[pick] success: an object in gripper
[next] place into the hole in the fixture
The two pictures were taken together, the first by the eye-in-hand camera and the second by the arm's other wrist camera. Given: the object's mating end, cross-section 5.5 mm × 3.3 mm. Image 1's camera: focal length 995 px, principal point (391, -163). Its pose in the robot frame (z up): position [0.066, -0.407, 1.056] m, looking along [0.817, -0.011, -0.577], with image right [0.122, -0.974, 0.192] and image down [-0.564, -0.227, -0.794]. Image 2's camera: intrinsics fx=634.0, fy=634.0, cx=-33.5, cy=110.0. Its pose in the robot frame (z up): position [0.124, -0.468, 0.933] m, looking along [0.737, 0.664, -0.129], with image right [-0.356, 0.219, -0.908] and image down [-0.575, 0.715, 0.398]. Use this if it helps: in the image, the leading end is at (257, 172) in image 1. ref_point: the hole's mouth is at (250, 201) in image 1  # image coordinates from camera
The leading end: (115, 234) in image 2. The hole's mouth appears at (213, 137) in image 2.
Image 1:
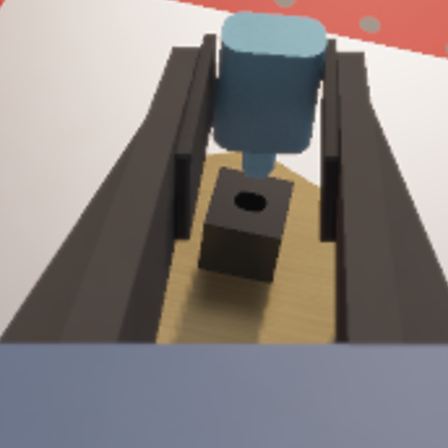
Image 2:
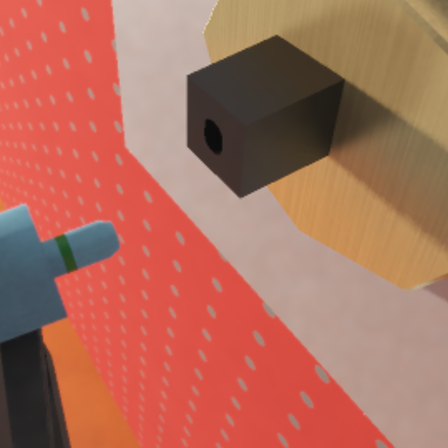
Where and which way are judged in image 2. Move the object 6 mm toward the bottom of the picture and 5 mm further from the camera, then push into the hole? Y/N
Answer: No. That move goes the wrong way. Tilt the object's tail end 5 degrees toward the bottom of the picture and 7 degrees nearer to the camera, pivoting on its leading end. Twist it 8 degrees clockwise, as seen from its tail end. Move the object 6 mm toward the top of the picture and 5 mm further from the camera. Then guide it straight in.

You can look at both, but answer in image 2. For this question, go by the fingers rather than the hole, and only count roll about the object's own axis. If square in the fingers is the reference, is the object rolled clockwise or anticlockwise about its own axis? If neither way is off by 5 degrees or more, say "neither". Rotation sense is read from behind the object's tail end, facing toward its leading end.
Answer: neither
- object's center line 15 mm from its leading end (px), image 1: (265, 104)
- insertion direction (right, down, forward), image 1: [-0.19, 0.79, 0.58]
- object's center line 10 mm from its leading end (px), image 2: (41, 262)
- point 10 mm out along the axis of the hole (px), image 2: (151, 166)
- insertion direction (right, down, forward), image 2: [0.91, -0.40, 0.13]
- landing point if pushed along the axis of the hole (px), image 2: (251, 169)
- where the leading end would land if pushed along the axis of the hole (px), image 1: (244, 240)

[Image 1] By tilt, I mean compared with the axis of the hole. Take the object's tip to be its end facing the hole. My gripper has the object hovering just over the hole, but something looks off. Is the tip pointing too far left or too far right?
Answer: Too far right.

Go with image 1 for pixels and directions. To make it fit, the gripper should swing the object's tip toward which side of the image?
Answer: Left
